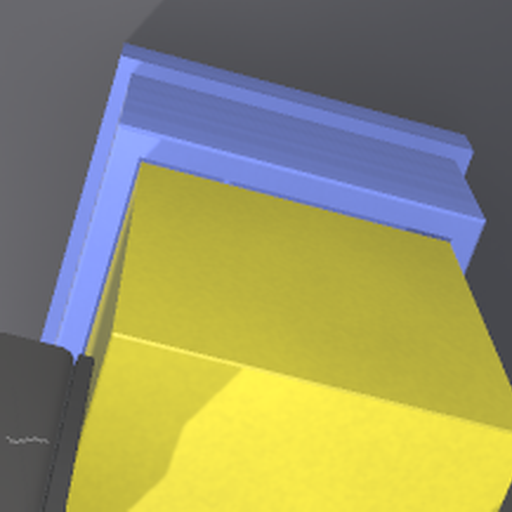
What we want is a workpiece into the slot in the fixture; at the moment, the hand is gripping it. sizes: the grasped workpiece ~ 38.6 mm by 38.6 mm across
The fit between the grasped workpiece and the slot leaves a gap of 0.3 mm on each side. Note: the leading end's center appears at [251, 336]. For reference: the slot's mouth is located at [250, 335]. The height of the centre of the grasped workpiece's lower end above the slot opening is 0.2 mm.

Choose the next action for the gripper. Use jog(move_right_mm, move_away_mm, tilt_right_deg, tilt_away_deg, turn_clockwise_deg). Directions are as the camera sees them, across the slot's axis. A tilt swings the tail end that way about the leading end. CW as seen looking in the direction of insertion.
jog(-0.1, 0.0, 0, 0, 0)

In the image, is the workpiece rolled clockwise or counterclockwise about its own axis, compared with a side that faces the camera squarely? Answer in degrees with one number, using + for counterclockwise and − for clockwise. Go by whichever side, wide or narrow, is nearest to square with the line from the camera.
-19

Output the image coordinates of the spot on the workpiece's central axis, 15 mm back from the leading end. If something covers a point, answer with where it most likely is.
[255, 424]

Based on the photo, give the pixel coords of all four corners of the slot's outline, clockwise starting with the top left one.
[139, 156], [451, 238], [351, 496], [59, 426]

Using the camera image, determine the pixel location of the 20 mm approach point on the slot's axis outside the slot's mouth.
[256, 458]

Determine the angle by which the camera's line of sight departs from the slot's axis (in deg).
36°

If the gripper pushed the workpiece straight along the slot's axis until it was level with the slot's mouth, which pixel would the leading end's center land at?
[251, 335]
